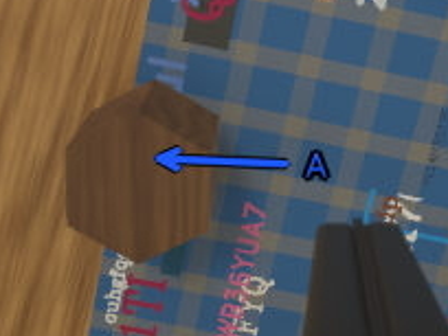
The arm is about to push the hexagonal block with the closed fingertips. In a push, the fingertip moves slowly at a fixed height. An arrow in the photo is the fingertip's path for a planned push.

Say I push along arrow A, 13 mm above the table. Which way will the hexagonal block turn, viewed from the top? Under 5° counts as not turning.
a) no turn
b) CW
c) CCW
a
